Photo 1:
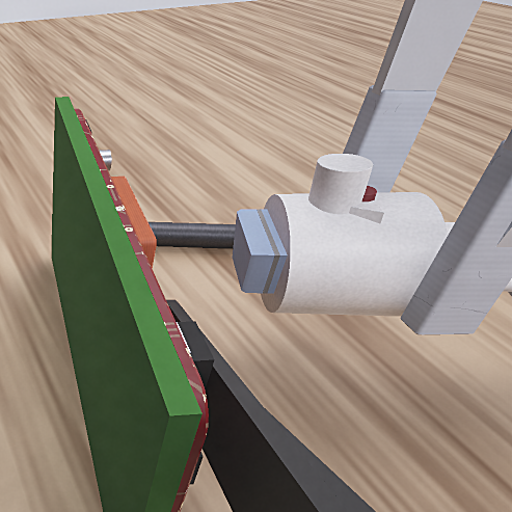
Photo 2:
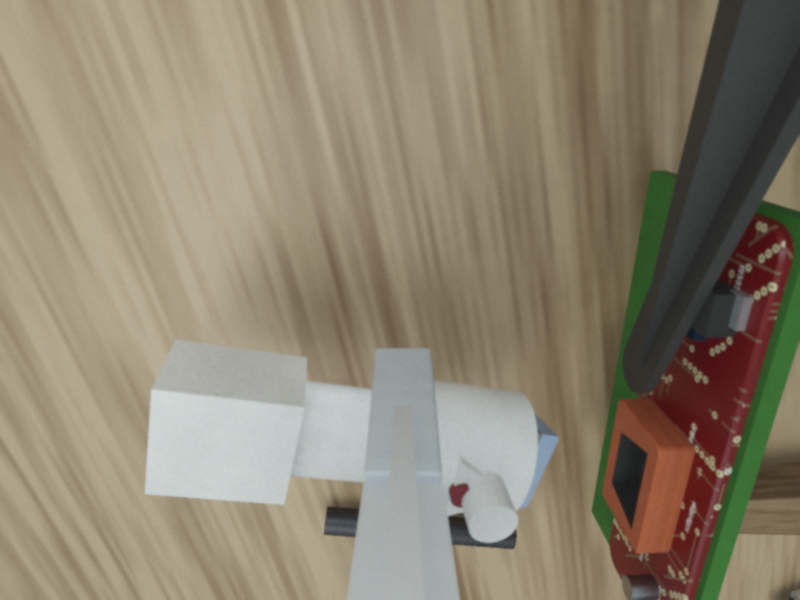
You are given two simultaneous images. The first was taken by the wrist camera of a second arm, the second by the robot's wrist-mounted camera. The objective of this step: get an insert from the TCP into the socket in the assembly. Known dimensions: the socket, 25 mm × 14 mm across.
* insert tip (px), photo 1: (239, 253)
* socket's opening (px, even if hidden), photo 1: (134, 242)
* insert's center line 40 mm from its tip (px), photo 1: (415, 254)
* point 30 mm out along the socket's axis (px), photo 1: (244, 236)
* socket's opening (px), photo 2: (627, 474)
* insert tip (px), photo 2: (534, 455)
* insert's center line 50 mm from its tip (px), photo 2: (346, 435)
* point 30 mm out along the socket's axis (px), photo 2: (517, 479)
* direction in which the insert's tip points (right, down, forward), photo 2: [0.96, 0.16, 0.22]
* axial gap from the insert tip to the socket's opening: 26.0 mm
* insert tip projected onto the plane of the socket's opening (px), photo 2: (631, 451)
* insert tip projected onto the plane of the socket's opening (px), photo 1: (140, 258)

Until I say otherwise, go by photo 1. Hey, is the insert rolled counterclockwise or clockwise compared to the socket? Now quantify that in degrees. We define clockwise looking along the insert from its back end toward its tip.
clockwise, 4°

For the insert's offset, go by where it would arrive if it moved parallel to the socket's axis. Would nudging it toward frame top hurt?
No

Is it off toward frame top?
No

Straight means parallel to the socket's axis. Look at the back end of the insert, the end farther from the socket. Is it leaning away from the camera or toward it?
Toward it

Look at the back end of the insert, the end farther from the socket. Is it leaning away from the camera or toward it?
Toward it

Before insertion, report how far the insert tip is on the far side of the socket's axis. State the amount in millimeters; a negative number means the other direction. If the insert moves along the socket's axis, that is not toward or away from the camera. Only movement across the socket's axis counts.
-5.9

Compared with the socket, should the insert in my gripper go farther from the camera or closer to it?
It should go farther from the camera.

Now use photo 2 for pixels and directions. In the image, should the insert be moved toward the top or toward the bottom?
Bottom

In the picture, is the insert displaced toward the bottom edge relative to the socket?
No
